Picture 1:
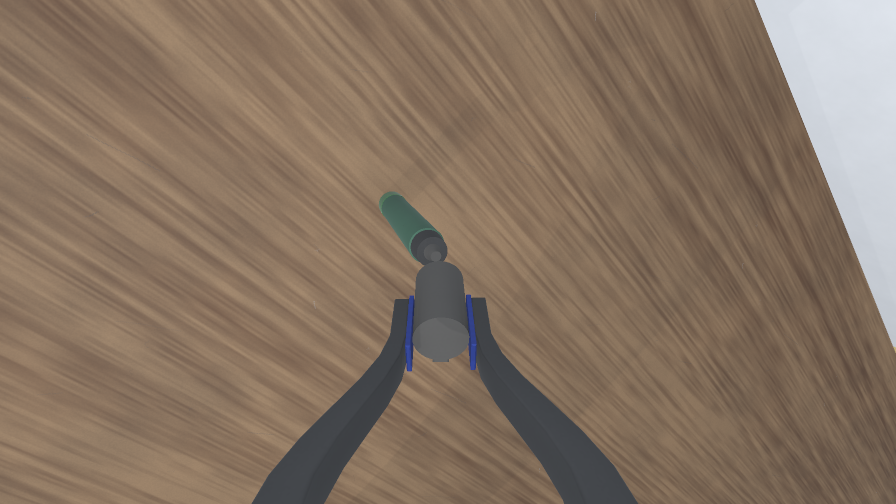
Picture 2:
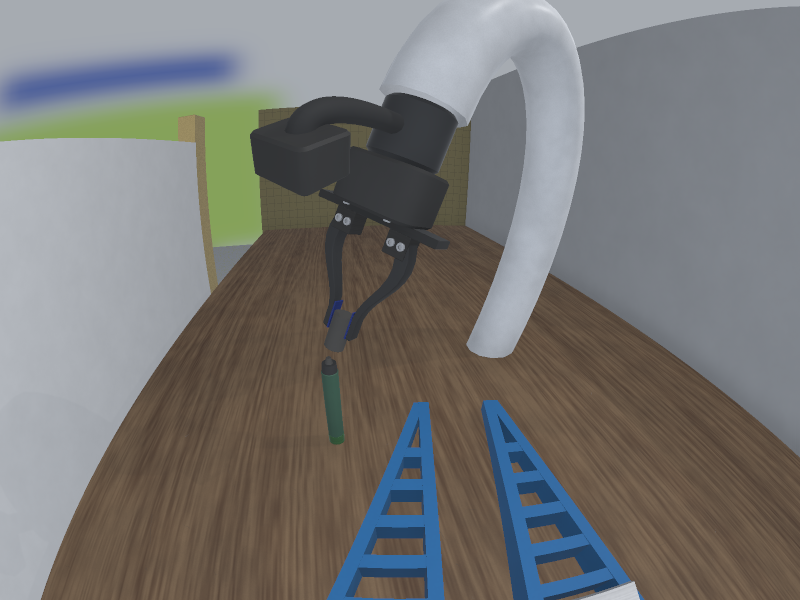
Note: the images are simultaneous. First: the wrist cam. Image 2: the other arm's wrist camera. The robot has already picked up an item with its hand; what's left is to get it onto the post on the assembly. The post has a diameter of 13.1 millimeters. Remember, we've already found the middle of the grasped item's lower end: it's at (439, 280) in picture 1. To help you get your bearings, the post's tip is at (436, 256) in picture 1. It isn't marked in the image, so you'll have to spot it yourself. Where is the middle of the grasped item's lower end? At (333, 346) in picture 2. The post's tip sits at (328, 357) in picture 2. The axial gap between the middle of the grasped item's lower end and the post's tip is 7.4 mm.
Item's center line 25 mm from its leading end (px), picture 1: (440, 329)
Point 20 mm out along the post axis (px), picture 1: (452, 276)
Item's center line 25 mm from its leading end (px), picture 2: (343, 319)
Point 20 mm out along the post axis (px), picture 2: (326, 335)
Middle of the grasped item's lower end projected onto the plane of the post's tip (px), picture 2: (334, 354)
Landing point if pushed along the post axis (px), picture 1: (434, 273)

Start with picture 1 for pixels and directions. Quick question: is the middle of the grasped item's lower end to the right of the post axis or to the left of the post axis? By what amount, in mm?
Left, 1 mm

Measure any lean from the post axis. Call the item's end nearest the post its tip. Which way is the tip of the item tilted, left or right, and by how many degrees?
Right, 15 degrees

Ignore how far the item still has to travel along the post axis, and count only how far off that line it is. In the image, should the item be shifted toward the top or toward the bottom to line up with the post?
Toward the top

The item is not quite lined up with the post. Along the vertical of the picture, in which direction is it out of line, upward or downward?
Downward

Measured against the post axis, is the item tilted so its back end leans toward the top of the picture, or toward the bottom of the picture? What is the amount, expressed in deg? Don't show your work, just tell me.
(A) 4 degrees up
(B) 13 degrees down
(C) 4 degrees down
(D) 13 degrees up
B
